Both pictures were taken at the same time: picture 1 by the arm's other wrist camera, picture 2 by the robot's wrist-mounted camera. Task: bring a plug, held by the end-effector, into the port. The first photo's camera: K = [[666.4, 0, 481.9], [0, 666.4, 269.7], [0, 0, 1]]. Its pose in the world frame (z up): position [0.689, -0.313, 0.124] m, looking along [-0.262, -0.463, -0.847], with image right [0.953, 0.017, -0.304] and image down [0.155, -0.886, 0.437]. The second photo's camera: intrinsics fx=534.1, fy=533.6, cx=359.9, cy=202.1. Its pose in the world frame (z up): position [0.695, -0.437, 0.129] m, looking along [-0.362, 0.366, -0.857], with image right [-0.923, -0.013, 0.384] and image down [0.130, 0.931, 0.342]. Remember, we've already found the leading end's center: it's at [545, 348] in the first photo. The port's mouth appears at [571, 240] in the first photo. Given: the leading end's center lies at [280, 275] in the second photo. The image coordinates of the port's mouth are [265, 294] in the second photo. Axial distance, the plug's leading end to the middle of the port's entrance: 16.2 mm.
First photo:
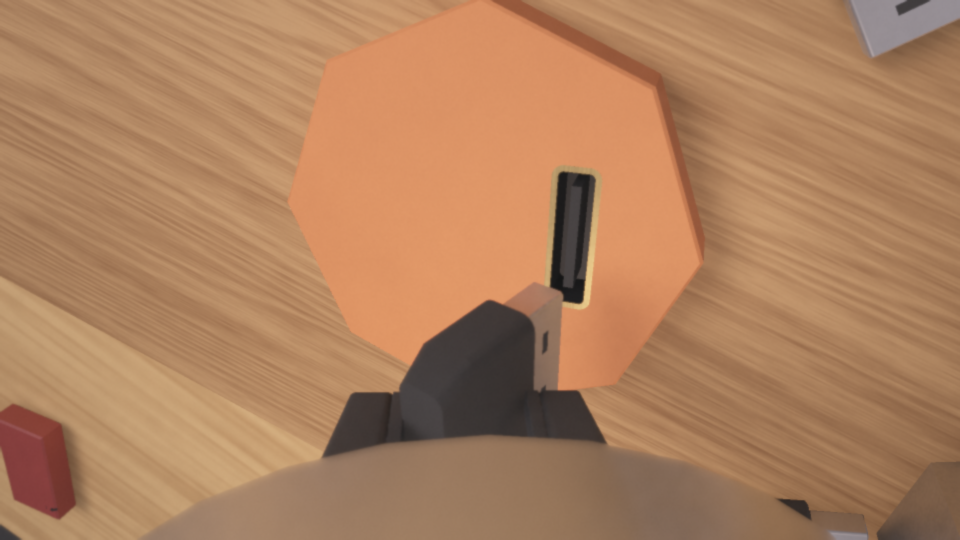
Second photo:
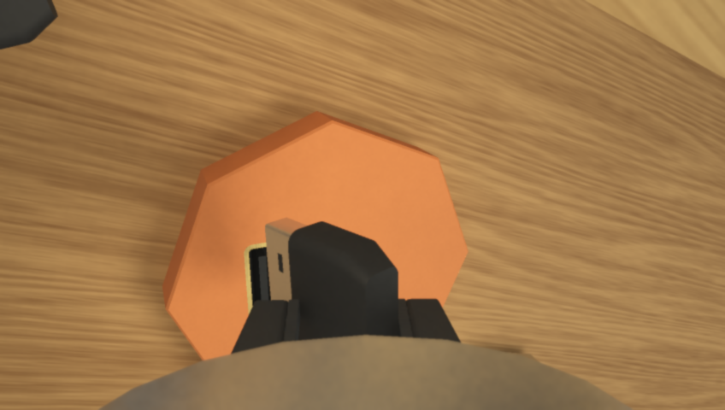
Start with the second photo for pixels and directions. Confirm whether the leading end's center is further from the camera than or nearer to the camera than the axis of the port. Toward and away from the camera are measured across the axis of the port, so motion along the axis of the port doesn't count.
Nearer
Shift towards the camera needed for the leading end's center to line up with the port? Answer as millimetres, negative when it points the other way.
-12.8
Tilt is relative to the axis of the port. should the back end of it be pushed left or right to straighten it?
left
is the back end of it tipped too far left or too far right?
right
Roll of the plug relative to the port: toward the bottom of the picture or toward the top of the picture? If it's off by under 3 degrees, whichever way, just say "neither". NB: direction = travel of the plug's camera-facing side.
neither
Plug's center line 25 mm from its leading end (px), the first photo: [451, 428]
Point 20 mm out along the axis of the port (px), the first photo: [547, 290]
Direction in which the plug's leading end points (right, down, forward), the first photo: [0.63, -0.40, 0.67]
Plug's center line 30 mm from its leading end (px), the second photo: [379, 327]
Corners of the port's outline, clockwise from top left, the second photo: [248, 249], [276, 244], [280, 335], [254, 341]
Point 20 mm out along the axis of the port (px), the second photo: [286, 338]
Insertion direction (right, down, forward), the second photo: [-0.38, -0.34, 0.86]
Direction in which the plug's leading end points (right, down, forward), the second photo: [-0.69, -0.22, 0.69]
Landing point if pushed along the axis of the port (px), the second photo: [263, 244]
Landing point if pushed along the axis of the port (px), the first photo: [564, 304]
